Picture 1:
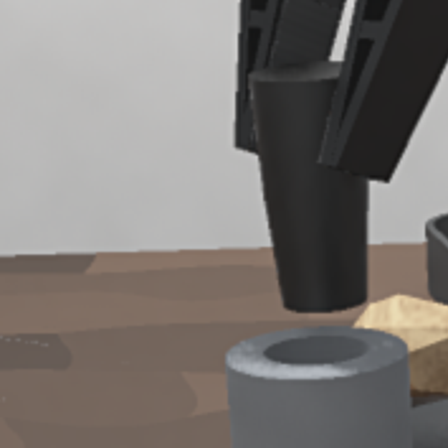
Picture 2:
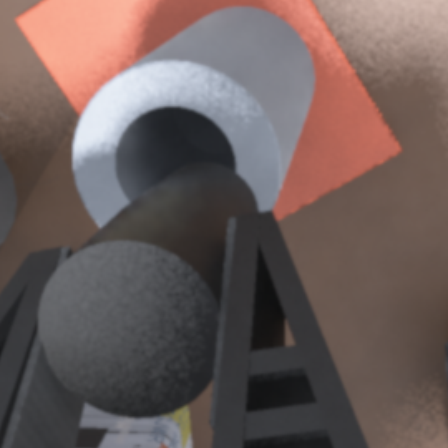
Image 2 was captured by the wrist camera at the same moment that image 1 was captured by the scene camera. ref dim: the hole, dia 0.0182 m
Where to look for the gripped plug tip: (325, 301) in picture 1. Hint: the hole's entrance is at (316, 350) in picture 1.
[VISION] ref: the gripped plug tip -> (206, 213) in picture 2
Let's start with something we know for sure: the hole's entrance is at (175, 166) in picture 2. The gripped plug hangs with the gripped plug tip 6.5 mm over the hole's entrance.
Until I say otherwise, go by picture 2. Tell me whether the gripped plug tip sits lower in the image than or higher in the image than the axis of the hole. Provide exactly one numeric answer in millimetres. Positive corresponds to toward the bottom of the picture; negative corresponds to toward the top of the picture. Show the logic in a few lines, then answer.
Tip at (206, 213), hole at (175, 166)
Gap along the axis ≈ 6.5 mm
Pushed straight in, it lands at (214, 198)
Its miss has a component of 30.8 px toward the bottom of the picture
Scale that way ≈ 6.49 px/mm
Offset = 30.8 / 6.49 = 4.7 mm
Answer: 4.7
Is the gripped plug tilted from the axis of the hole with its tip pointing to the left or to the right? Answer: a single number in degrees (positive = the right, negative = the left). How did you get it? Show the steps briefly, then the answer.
Tip at (206, 213)
30 mm back along its center line: (152, 296)
If it were straight, that would be at (155, 304)
The difference has a component of 3.1 px to the left
At about 8.99 px/mm, that's 3.1 / 8.99 = 0.3 mm
Its rear end leans asin(0.3 / 30) = 1° that way, so its tip points to the right
Answer: 1
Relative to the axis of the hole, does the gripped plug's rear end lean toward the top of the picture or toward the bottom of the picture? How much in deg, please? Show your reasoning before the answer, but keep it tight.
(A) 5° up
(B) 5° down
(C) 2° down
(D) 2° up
Tip at (206, 213)
30 mm back along its center line: (152, 296)
If it were straight, that would be at (155, 304)
The difference has a component of 7.5 px toward the top of the picture
At about 8.47 px/mm, that's 7.5 / 8.47 = 0.9 mm
Its rear end leans asin(0.9 / 30) = 2° that way, so its tip points toward the bottom of the picture
Answer: D
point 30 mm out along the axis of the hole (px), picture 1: (305, 172)
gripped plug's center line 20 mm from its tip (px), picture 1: (315, 185)
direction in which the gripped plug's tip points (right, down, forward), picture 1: [0.07, 0.91, 0.40]
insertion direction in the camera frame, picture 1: [0.05, 0.92, 0.38]
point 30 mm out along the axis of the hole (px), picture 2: (118, 240)
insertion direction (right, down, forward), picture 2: [0.11, -0.25, 0.96]
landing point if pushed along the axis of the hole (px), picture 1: (327, 338)
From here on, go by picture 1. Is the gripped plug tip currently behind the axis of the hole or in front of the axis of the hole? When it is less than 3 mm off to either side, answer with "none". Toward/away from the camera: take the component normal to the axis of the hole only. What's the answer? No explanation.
behind
